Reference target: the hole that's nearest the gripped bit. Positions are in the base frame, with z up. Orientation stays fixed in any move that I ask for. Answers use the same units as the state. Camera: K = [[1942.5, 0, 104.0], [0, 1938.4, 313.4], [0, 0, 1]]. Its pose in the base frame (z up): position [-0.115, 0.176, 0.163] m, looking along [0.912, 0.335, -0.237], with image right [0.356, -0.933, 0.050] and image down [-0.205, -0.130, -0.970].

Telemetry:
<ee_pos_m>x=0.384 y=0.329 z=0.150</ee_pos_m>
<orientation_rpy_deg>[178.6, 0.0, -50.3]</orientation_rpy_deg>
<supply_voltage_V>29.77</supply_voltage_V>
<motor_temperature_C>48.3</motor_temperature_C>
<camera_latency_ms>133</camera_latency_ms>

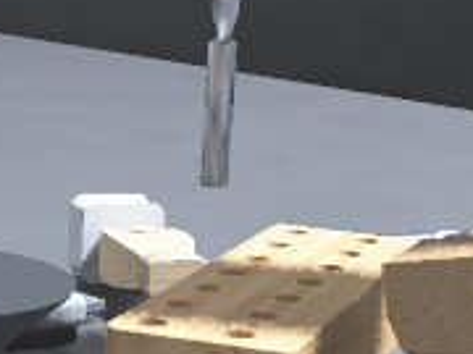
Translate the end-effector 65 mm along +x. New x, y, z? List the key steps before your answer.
Now at x=0.384 y=0.329 z=0.150
Move by x=0.065 y=0.000 z=0.000
x: 0.384 + 0.065 = 0.449
y: 0.329 + 0.000 = 0.329
z: 0.150 + 0.000 = 0.150
Final answer: x=0.449 y=0.329 z=0.150
